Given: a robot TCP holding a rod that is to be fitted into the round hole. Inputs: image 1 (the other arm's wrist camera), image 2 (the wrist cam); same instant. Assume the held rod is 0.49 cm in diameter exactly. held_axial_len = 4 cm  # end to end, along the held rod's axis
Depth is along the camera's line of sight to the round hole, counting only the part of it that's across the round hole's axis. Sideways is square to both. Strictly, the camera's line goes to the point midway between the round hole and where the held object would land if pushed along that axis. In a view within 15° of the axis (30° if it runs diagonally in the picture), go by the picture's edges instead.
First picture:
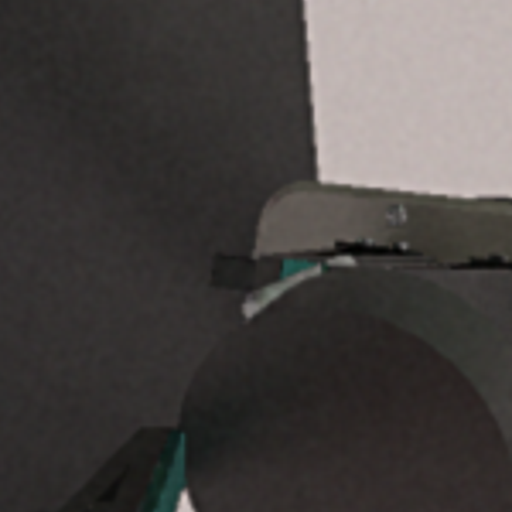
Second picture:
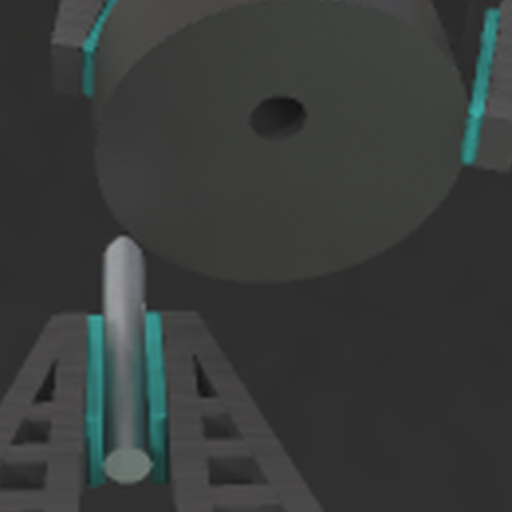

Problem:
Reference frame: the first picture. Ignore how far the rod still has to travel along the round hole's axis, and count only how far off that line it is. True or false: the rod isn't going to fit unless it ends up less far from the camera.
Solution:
False
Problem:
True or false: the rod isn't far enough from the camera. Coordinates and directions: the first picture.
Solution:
True
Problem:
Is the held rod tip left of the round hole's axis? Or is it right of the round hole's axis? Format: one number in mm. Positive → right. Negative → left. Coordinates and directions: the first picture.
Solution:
-27
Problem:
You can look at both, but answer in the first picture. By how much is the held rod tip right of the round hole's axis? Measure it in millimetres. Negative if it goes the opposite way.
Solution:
-27
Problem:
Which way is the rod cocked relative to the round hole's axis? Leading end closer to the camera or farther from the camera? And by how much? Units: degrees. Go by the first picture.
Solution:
Can't tell exactly from this view: probably between 29 deg closer and 6 deg farther. I'd look again from closer, or from another side.
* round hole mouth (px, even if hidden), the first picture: (374, 458)
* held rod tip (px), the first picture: (252, 310)
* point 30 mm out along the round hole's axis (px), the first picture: (436, 377)
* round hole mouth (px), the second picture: (278, 118)
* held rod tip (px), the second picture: (123, 244)
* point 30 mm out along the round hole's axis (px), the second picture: (315, 302)
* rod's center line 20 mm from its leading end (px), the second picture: (125, 344)
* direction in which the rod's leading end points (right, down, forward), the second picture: [-0.01, -0.50, 0.87]
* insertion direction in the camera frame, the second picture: [-0.04, -0.63, 0.77]
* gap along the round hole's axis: 1 mm
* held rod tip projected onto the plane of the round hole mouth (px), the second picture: (123, 238)
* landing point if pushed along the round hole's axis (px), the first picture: (249, 313)
